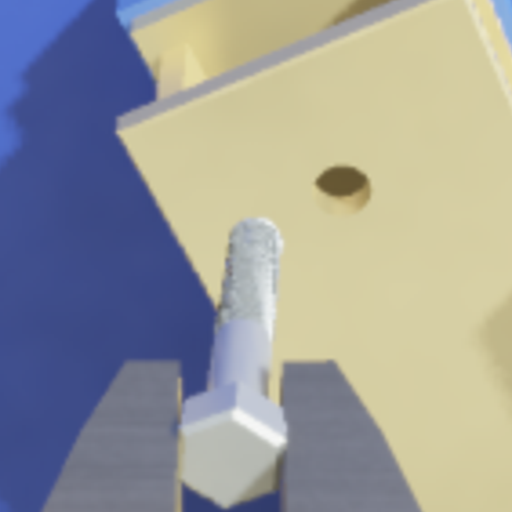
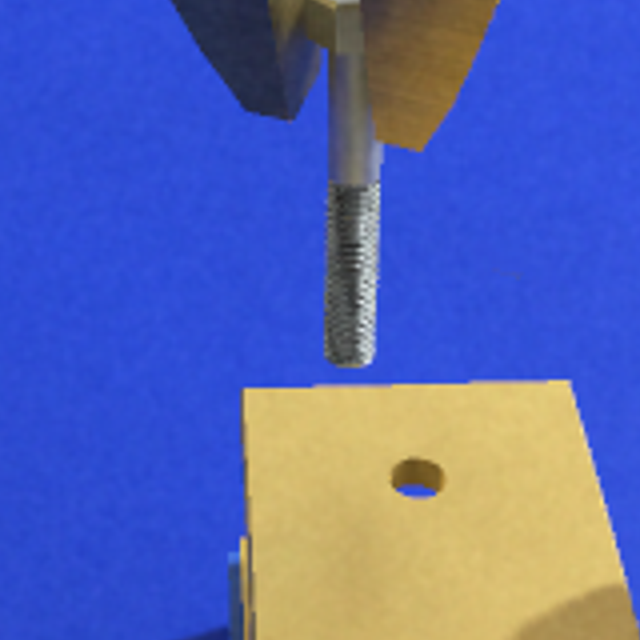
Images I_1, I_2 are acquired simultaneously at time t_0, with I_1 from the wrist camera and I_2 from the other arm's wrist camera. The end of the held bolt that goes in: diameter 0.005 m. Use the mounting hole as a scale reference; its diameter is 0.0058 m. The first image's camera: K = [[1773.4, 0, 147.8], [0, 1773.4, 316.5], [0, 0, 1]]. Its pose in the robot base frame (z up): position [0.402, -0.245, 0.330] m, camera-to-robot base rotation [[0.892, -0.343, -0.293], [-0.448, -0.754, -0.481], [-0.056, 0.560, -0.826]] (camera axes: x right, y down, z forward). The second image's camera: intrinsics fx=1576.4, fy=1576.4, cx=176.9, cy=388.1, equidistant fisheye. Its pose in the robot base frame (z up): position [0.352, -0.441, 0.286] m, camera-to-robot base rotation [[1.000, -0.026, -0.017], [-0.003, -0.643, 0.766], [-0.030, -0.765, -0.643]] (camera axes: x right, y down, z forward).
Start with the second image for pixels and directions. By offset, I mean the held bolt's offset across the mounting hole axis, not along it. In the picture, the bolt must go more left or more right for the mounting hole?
More right

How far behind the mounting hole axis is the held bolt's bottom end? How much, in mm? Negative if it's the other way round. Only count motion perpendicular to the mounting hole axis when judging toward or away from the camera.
3.9

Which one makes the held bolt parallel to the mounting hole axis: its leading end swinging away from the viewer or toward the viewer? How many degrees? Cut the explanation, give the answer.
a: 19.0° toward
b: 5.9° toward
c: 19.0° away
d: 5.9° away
d
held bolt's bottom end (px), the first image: [255, 240]
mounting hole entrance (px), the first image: [341, 190]
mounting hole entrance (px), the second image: [417, 478]
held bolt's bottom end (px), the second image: [348, 355]
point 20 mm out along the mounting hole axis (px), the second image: [432, 318]
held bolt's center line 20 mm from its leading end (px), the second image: [354, 169]
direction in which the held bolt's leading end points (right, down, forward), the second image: [0.03, 0.83, 0.56]
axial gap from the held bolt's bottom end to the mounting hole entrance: 11.8 mm
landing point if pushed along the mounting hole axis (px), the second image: [344, 446]
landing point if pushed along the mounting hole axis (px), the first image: [255, 176]

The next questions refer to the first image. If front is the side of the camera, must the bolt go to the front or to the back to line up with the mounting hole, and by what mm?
To the back, 1.9 mm.

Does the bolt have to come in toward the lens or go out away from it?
out
